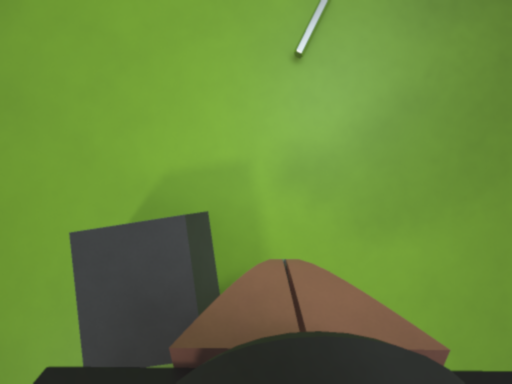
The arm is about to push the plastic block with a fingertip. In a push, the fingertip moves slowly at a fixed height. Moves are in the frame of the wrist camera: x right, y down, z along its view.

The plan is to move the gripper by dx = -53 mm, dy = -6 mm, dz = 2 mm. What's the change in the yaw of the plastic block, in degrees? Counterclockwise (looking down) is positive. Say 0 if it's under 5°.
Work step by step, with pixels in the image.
The push goes from [283, 262] to [175, 249].
In the image, it goes mostly left.
The center of mass is at [157, 277]. Projected to the push's height, it's at [141, 289].
The push's line passes above the center of mass.
Pushing left, above the center of mass, turns it counterclockwise.
Answer: 17
